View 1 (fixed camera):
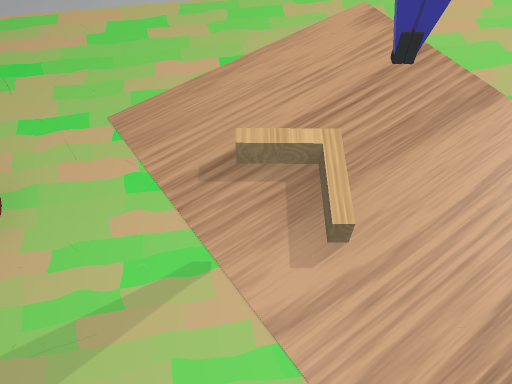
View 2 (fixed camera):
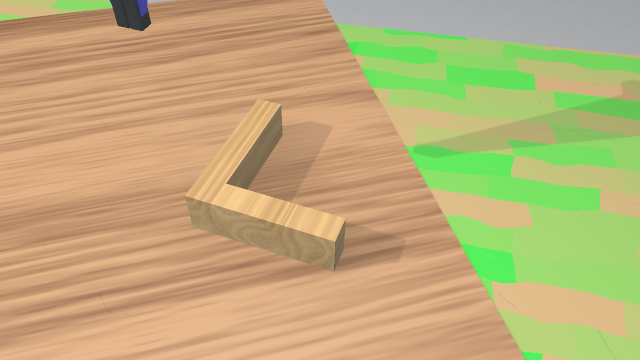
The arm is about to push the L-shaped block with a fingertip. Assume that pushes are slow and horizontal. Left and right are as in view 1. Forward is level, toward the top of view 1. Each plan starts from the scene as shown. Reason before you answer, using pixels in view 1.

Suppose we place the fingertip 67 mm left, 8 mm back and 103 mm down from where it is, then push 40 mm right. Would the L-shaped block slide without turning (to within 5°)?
Center of mass: [309, 166]
Path: [291, 164] to [338, 164]
Looking along the push, its line passes 1 mm left of the center of mass.
That leaves almost no lever to turn it.
Answer: Yes

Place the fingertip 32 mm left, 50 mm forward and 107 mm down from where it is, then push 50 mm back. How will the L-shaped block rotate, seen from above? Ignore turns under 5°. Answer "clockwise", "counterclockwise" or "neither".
Center of mass: [309, 166]
Path: [326, 119] to [332, 160]
Looking along the push, its line passes 21 mm left of the center of mass.
Pushing on the left turns it clockwise.
Answer: clockwise

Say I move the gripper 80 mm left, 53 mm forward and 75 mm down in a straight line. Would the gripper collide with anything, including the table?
Path of the gripper's tip: [401, 60] to [276, 90]
Height above the table: 118 mm to 43 mm
Nothing is in the way.
Answer: No
